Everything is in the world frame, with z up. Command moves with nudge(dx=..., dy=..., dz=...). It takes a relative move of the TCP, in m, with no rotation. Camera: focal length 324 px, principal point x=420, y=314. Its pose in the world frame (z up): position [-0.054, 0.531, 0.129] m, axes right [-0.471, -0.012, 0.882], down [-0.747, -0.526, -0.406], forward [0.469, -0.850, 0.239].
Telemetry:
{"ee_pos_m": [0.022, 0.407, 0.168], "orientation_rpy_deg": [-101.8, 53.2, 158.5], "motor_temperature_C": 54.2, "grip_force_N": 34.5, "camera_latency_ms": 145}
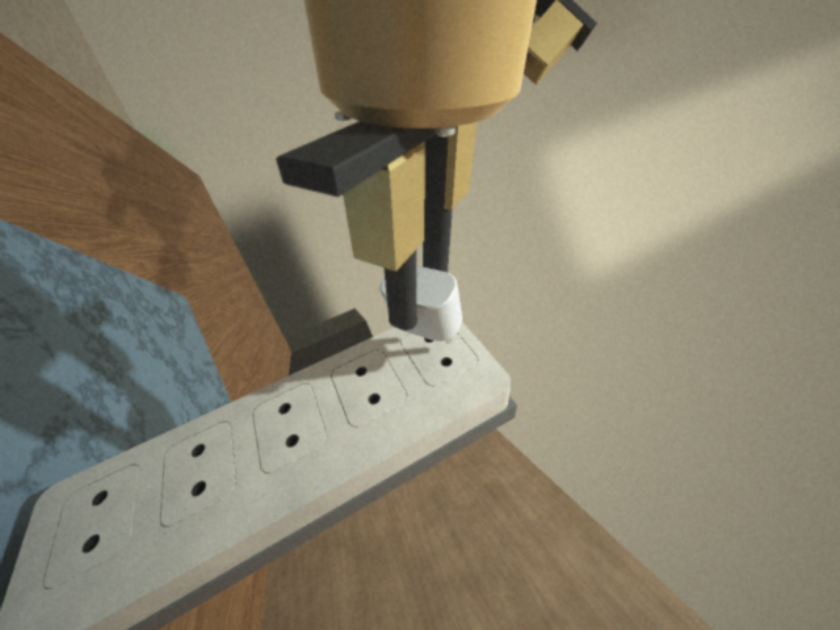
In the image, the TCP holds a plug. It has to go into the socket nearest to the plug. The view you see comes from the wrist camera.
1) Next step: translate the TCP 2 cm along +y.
nudge(dx=0.000, dy=0.020, dz=0.000)
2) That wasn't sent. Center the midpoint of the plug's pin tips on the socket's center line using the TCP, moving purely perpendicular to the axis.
nudge(dx=-0.005, dy=0.001, dz=0.000)
